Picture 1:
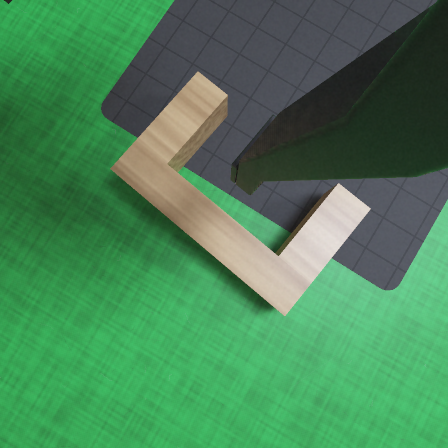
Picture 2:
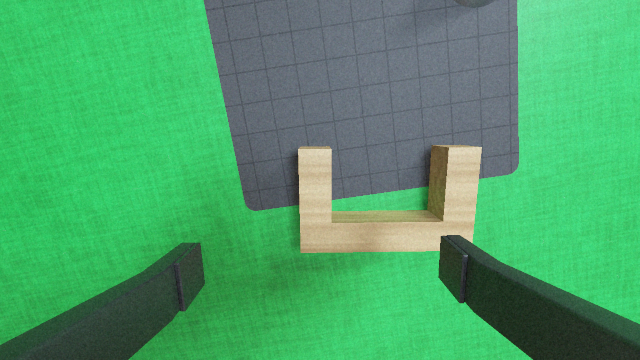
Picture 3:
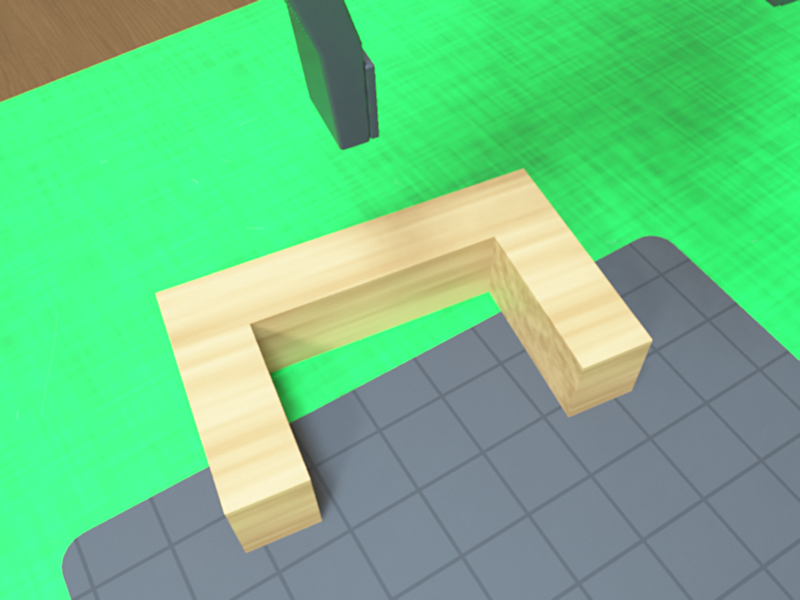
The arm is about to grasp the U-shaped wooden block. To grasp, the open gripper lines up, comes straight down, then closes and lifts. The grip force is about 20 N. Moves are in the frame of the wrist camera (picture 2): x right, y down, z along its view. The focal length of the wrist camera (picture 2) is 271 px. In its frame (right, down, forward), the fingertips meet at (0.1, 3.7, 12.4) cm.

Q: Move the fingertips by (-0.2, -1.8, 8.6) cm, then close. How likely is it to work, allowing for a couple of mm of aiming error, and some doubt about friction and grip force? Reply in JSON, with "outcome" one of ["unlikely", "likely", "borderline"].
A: {"outcome": "likely"}

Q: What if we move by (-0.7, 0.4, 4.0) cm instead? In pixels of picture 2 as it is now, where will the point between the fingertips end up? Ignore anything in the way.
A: (309, 247)

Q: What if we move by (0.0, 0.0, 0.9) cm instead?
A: (321, 254)

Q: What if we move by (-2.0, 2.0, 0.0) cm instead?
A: (278, 304)

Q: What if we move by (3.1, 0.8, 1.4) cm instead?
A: (382, 267)

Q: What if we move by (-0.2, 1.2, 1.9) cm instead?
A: (318, 271)

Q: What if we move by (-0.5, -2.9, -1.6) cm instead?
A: (310, 200)

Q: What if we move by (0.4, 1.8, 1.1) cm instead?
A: (329, 289)

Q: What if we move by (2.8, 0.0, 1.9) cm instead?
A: (373, 249)
